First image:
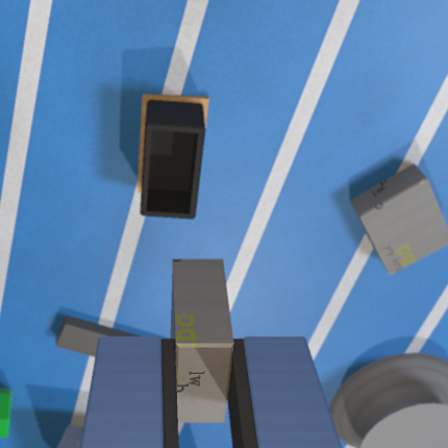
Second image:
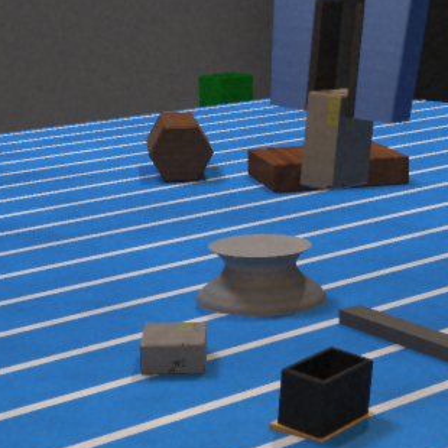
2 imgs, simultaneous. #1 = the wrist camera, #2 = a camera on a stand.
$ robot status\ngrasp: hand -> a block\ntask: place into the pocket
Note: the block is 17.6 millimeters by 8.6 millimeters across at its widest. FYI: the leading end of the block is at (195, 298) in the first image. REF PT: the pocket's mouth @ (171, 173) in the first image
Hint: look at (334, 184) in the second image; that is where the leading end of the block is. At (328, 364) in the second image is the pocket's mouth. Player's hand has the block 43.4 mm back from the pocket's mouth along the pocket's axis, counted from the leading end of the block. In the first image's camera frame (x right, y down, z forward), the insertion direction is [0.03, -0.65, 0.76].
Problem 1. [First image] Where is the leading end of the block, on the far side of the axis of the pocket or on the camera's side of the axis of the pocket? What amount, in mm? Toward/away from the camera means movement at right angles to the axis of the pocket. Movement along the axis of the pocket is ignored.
3.6 mm to the far side
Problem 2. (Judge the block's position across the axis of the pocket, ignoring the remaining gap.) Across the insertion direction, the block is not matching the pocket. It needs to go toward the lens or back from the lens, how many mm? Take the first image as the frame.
Toward the lens, 3.6 mm.
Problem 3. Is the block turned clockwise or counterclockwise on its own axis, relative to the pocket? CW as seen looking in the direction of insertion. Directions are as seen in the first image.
Counterclockwise
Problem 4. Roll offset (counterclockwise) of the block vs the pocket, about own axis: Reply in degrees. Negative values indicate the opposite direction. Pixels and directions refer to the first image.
3
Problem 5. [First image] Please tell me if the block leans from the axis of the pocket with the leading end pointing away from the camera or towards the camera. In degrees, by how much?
4° towards
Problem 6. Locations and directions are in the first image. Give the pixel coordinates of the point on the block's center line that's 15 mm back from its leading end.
(199, 355)
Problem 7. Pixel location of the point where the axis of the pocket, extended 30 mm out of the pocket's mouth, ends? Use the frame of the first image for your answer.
(171, 242)
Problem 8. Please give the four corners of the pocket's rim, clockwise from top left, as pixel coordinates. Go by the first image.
(151, 130), (198, 133), (189, 214), (146, 211)
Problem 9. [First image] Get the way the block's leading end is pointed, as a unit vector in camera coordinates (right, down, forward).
[0.00, -0.70, 0.71]
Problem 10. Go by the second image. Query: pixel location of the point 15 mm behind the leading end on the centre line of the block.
(340, 121)
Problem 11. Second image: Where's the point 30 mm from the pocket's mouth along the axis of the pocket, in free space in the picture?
(338, 245)
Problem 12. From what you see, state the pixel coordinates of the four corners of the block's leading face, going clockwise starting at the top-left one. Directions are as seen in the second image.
(302, 185), (337, 178), (365, 183), (331, 190)
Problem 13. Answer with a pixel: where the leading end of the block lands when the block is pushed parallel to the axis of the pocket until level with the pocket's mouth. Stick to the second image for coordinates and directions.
(319, 355)
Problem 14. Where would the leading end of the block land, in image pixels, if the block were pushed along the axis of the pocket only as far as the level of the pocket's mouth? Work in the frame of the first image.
(190, 188)
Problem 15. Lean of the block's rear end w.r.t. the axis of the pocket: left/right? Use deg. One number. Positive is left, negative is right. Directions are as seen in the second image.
-1
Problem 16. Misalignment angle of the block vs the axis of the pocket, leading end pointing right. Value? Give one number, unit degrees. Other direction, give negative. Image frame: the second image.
-1
